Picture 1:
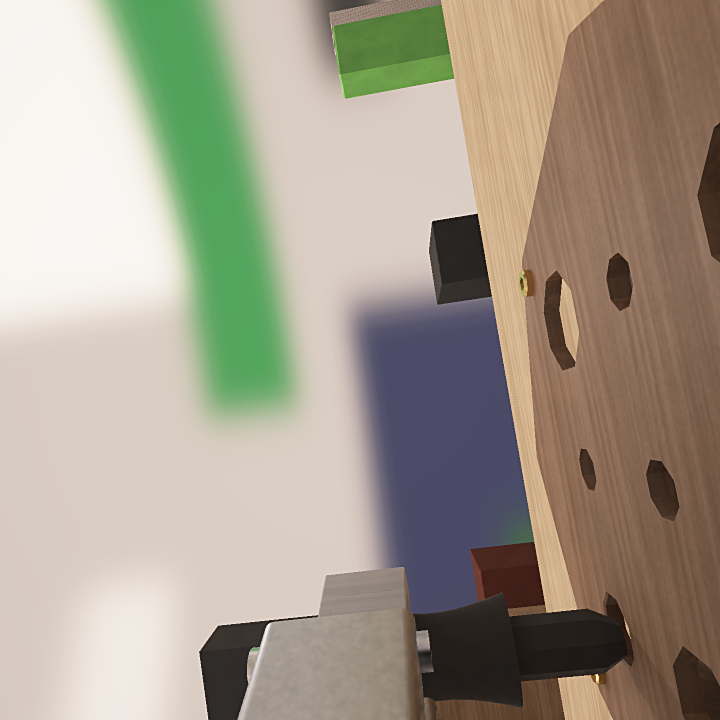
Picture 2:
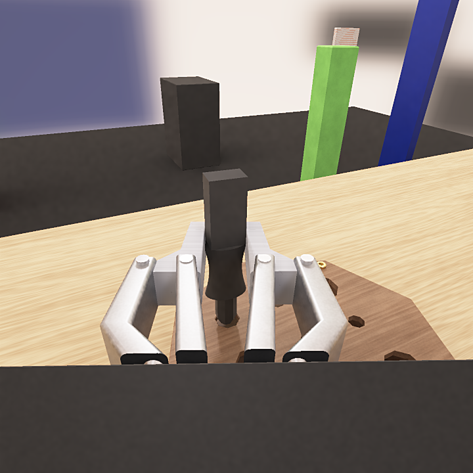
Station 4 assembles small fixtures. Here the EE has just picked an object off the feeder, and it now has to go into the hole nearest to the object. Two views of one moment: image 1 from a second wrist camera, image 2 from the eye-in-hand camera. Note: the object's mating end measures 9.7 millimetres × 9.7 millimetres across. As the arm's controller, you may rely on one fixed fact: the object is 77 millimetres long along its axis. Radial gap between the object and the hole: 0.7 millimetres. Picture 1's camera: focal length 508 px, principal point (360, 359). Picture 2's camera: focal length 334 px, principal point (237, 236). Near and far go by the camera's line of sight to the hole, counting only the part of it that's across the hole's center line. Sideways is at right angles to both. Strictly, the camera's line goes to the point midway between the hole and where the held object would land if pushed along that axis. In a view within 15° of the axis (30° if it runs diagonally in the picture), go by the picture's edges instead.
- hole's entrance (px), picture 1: (617, 629)
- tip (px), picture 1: (619, 638)
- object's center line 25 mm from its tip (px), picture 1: (481, 651)
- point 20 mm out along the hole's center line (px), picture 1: (507, 640)
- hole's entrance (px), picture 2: (227, 318)
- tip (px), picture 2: (226, 320)
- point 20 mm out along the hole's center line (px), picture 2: (227, 287)
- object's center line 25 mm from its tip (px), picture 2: (225, 281)
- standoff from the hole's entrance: 0 mm
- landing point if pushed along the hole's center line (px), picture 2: (226, 320)
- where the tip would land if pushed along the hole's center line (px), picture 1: (620, 638)
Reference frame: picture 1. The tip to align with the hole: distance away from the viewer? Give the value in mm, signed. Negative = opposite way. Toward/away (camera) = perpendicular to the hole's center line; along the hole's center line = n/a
1
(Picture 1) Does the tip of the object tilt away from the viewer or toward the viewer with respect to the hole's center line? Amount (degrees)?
0.4 deg toward
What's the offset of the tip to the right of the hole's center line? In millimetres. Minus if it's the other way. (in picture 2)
-1
